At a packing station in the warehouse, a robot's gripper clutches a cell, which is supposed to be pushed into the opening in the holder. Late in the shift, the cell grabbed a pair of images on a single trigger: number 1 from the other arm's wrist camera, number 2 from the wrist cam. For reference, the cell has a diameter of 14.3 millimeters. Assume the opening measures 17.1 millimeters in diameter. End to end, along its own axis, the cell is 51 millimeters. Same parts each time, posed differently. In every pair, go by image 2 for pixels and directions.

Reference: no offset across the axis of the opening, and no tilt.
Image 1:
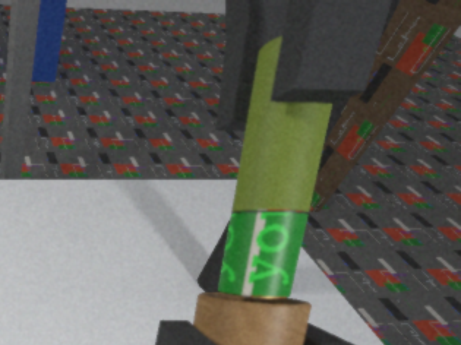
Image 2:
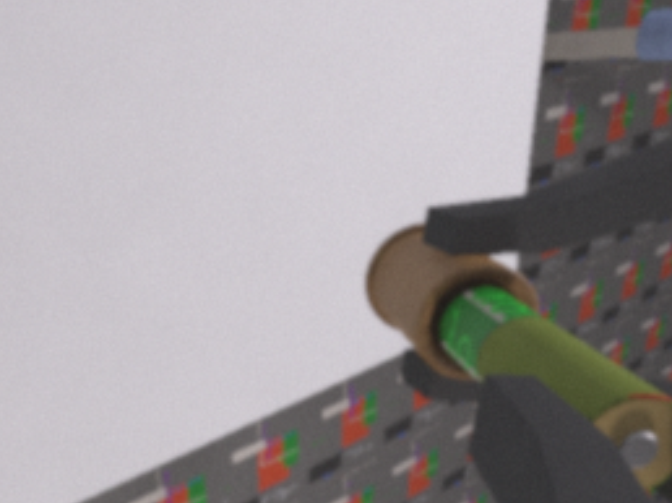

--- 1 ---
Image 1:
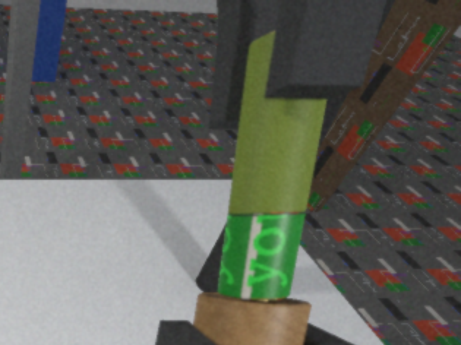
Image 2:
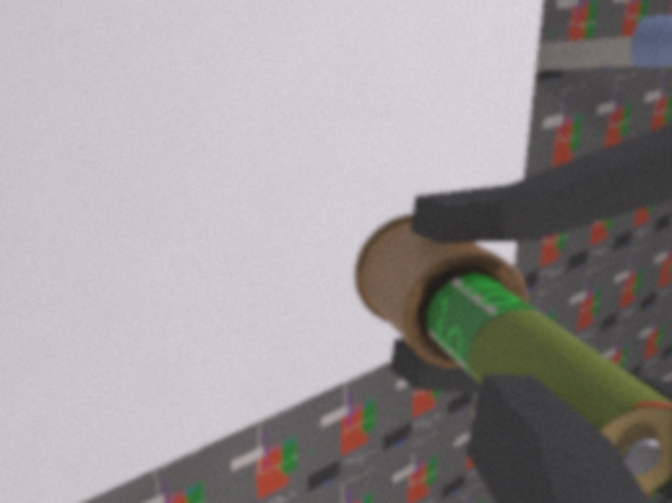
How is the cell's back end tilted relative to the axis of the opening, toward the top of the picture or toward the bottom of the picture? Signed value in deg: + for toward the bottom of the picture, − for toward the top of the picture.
4.6
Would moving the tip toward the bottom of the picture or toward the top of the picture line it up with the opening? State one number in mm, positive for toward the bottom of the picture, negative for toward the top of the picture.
0

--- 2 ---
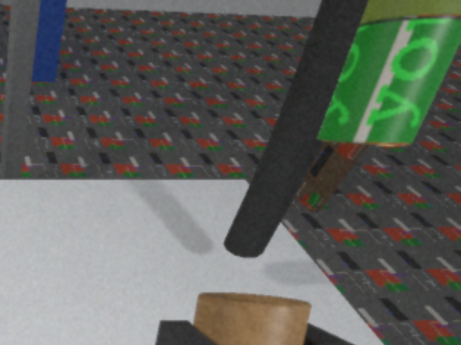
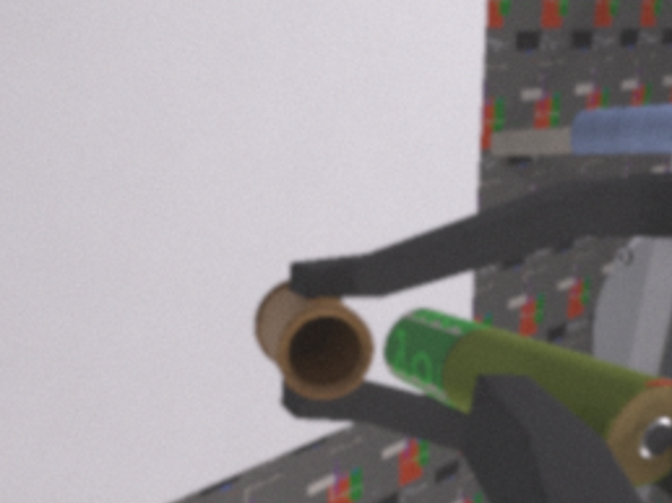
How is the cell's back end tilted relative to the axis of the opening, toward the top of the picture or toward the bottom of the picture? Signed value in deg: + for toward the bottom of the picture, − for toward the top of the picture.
0.6
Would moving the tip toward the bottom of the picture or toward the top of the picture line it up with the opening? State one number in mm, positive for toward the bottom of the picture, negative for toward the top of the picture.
9

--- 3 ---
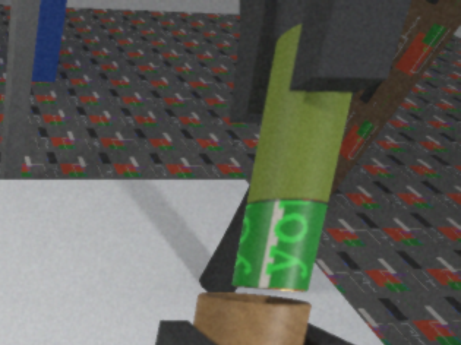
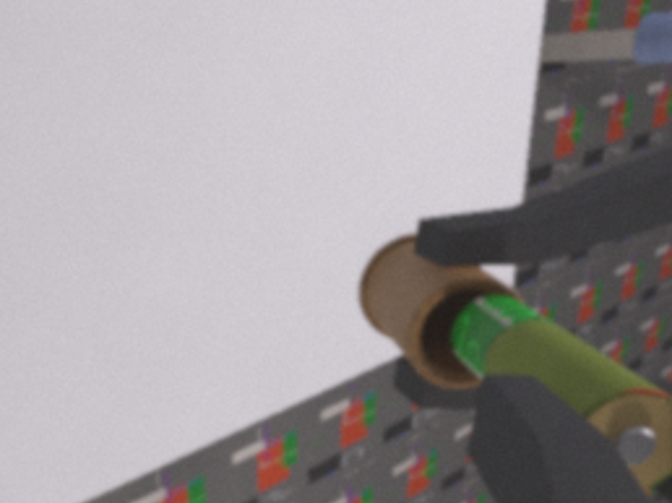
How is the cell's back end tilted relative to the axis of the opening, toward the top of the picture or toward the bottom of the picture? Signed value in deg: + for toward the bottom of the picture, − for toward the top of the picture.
-2.1
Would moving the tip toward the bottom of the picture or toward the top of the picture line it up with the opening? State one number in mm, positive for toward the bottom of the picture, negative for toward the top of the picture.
1

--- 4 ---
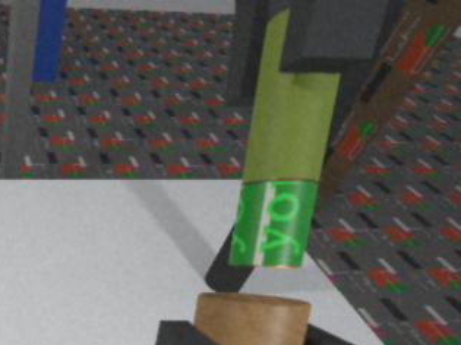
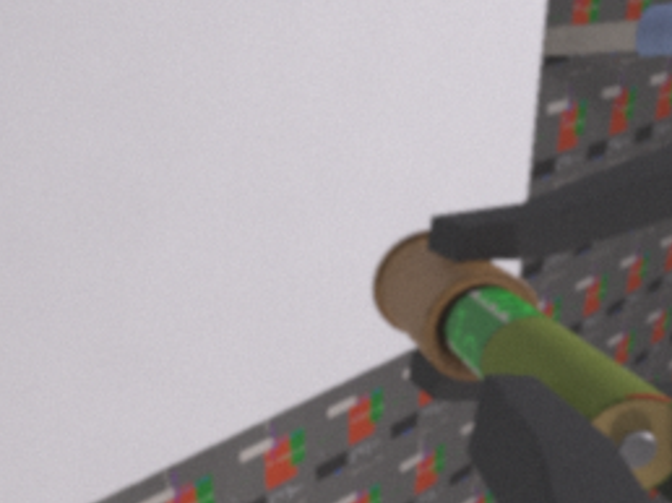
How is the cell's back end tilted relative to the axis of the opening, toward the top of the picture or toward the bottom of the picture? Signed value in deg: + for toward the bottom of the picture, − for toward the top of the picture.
0.1
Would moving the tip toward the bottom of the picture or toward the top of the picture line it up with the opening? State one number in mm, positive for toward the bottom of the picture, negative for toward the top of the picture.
3
